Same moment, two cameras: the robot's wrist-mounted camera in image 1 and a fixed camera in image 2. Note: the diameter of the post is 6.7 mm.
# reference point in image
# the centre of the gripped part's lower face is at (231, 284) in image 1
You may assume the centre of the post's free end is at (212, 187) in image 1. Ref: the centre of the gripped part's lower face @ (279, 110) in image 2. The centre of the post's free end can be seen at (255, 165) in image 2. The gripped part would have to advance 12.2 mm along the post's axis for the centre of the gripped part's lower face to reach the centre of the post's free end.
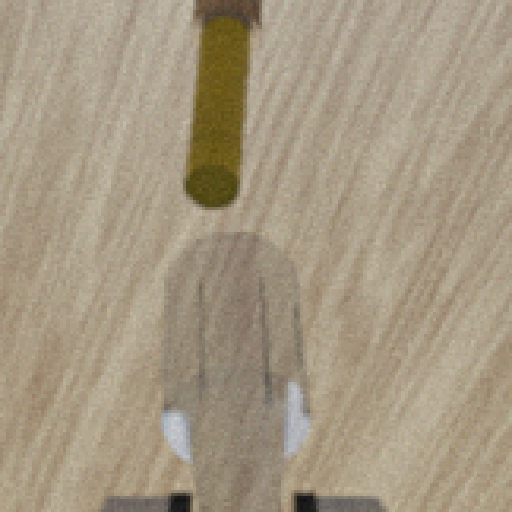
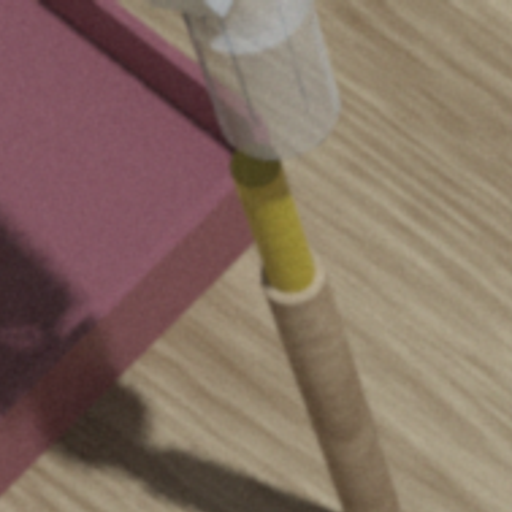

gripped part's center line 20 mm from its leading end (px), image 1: (235, 403)
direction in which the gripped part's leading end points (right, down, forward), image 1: [-0.01, -0.64, 0.77]
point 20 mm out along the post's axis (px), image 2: (228, 86)
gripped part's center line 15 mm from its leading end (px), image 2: (257, 38)
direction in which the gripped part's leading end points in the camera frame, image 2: [0.01, 0.41, 0.91]
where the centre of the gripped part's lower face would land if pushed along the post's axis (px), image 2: (294, 157)
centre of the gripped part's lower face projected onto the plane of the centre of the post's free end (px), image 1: (236, 216)
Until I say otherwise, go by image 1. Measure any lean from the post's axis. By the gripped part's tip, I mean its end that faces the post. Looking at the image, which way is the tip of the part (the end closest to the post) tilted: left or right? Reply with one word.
left
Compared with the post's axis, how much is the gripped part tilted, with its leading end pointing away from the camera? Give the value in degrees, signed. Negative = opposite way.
+3
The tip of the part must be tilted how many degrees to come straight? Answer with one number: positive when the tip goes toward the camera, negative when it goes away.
+3°
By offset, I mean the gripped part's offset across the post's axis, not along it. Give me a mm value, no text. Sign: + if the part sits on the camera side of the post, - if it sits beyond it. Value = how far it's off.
-4.0
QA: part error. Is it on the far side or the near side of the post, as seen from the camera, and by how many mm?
Far side, 4.0 mm
